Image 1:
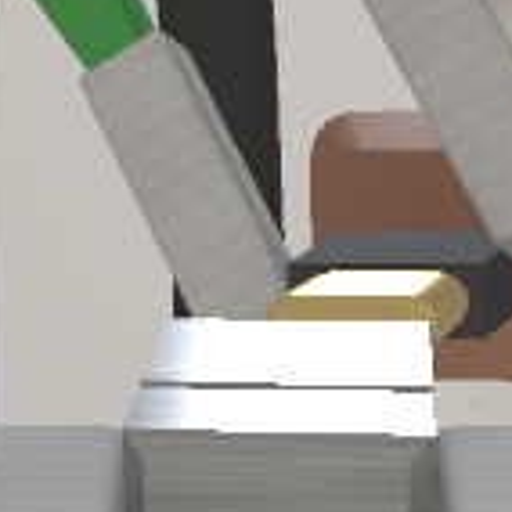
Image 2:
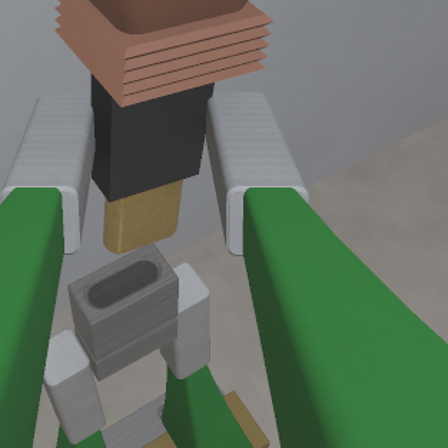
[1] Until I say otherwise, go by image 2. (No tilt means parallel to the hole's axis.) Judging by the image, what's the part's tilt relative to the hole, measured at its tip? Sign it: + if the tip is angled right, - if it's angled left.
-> -5.2°
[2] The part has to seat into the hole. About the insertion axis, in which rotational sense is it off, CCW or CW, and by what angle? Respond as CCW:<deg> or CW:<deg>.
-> CW:2.5
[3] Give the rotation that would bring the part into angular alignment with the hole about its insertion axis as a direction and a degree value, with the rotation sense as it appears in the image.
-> anticlockwise 2.5 deg
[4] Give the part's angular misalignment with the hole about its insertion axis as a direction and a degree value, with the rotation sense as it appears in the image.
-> clockwise 2.5 deg
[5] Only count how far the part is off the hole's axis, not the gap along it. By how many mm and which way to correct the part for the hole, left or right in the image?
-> 4.1 mm left
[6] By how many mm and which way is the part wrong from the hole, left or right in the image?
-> 4.1 mm right
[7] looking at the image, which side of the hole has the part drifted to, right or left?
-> right
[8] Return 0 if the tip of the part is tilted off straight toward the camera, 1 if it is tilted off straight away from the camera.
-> 0
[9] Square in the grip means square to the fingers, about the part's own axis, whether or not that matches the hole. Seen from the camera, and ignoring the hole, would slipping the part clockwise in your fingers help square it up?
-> Yes
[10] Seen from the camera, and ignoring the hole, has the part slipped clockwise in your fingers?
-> No
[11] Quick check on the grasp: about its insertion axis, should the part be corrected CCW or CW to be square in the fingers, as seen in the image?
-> CW
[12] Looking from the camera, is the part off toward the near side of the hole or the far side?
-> Far side
